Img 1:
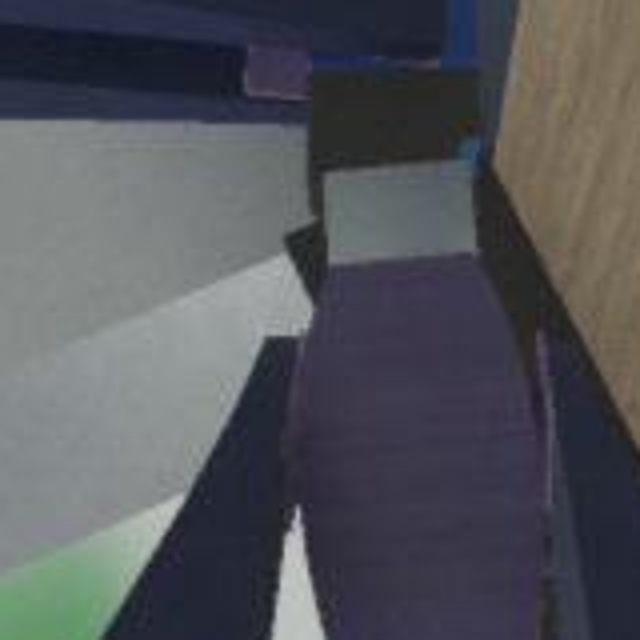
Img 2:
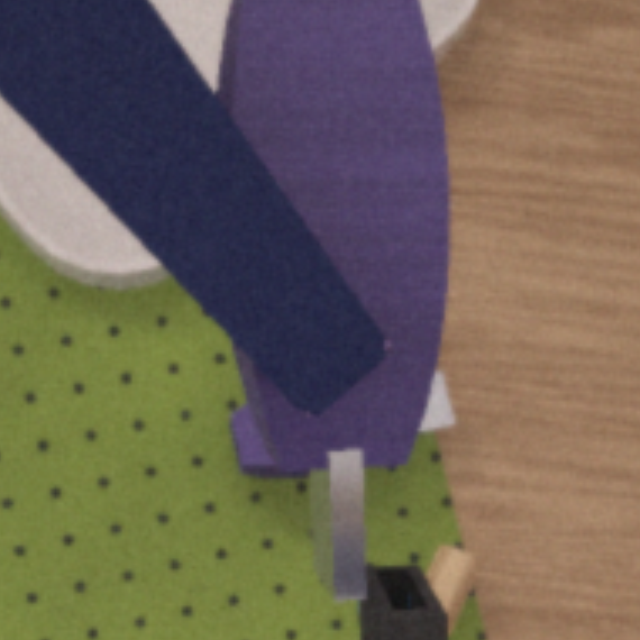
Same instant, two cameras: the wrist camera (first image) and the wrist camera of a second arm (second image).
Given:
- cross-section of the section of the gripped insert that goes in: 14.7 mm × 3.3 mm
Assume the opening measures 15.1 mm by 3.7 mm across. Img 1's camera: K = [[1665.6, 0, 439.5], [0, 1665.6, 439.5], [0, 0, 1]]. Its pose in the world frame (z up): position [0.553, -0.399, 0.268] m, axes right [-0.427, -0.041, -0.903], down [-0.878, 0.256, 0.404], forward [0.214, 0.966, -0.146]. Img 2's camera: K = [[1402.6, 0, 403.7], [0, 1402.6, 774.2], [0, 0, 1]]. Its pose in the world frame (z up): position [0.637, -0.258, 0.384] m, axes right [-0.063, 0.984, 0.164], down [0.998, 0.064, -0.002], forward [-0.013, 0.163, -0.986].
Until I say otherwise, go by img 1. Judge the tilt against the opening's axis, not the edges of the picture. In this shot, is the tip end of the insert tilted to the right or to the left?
It's tilted to the left.
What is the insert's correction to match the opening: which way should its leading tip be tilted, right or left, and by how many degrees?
Right, 3 degrees
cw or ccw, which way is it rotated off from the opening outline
ccw
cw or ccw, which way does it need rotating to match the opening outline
cw
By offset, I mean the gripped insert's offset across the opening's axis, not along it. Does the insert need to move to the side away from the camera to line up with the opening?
Yes
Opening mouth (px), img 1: [395, 200]
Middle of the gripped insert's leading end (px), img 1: [396, 173]
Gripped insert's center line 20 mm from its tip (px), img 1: [411, 350]
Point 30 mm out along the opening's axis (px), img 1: [401, 464]
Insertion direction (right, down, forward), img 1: [-0.03, -0.92, 0.38]
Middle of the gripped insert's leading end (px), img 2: [339, 584]
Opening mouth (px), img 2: [400, 588]
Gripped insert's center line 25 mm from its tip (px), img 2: [329, 337]
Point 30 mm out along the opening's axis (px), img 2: [396, 291]
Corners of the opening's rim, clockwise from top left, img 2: [374, 569], [407, 568], [428, 608], [393, 609]
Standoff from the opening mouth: 0.7 mm
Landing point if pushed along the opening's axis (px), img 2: [339, 591]
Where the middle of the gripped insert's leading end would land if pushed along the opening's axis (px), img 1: [396, 167]
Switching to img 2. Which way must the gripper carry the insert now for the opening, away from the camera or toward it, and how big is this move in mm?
Away from the camera, 0.7 mm.
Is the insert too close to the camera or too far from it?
Too close
